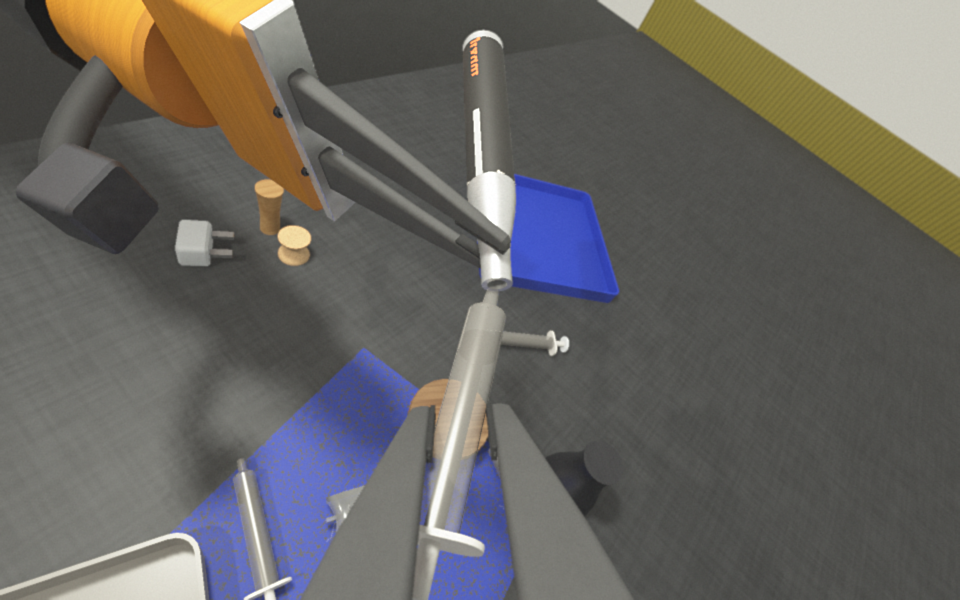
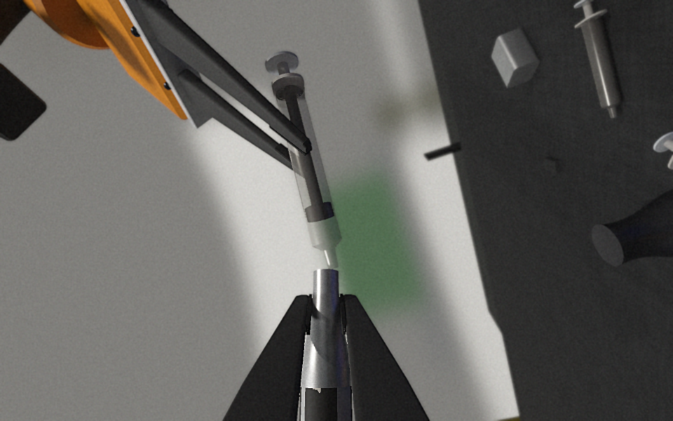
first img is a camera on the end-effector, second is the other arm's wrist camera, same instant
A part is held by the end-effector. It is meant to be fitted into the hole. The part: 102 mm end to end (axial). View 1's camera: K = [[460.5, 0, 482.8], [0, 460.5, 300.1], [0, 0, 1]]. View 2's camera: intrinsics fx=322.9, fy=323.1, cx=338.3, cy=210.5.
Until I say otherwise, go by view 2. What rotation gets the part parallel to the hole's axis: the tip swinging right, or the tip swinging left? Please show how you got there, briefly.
Tip at (333, 268)
50 mm back along its center line: (306, 161)
If it were straight, that would be at (332, 170)
The difference has a component of 25.2 px left
At about 2.08 px/mm, that's 25.2 / 2.08 = 12.1 mm
Its back end leans asin(12.1 / 50) = 14° that way, so its tip points right
=> Left

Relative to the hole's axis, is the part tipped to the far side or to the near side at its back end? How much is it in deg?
Near side, 15°

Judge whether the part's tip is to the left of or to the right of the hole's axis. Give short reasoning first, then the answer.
Tip at (333, 268), hole at (326, 271)
Gap along the axis ≈ 1.1 mm
Pushed straight in, it lands at (333, 271)
Its miss has a component of 7.7 px right
Scale that way ≈ 2.28 px/mm
Offset = 7.7 / 2.28 = 3.4 mm
=> Right

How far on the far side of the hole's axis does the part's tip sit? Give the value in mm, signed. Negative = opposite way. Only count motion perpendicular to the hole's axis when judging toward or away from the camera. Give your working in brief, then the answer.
View 2: tip at (333, 268), hole at (326, 271)
View 1: tip at (493, 291), hole at (497, 284)
Let g be the gap along the axis, d the offset away from view 2's camera, and s the offset to the right in view 2
s ≈ 3.4 mm
In view 2 it looks 1.4 mm out along the axis: 0.97 g - 0.23 d = 1.4
In view 1 it looks -1.6 mm across the axis (right is positive): 0.99 d - 0.11 s = -1.6
Solving: g = 1.1 mm, d = -1.2 mm
=> -1.2

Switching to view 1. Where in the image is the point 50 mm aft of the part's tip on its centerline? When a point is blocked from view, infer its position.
(462, 412)

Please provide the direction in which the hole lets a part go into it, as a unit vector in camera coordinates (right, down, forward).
[-0.04, -0.90, 0.43]

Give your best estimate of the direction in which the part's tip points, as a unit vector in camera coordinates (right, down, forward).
[0.20, -0.75, 0.63]

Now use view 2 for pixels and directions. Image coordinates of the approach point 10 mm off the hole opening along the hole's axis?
(326, 250)

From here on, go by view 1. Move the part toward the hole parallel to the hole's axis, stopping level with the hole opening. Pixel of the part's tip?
(492, 288)
